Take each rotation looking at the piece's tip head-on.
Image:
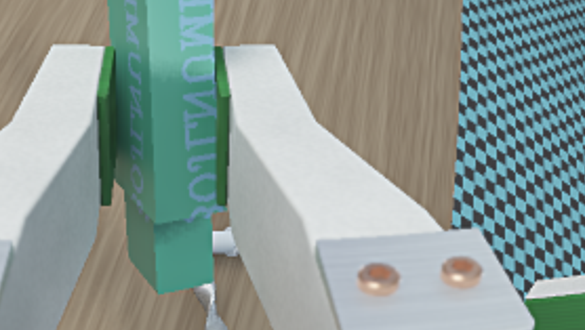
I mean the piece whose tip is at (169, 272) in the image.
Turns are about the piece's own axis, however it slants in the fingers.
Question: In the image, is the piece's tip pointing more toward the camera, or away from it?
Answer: away
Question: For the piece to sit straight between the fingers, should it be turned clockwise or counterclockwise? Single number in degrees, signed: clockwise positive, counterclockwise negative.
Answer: -20
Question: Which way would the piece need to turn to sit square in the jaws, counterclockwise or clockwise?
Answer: counterclockwise
